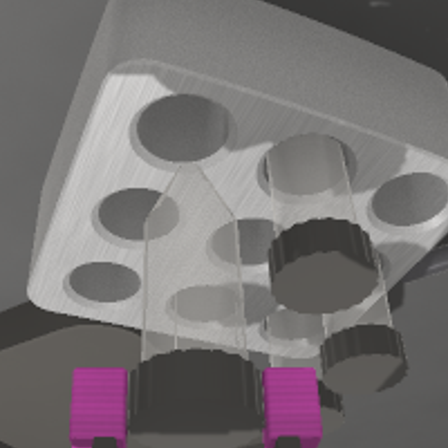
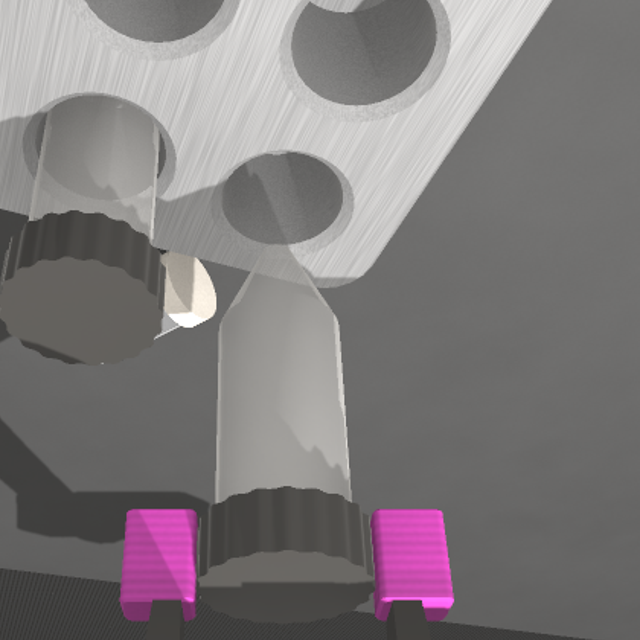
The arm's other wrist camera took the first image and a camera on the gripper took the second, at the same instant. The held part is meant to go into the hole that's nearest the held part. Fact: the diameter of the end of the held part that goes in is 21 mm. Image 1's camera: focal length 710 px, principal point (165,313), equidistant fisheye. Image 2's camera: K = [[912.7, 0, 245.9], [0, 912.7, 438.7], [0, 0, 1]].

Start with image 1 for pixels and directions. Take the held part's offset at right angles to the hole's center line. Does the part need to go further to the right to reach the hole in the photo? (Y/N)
N
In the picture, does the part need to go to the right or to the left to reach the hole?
It needs to go to the left.
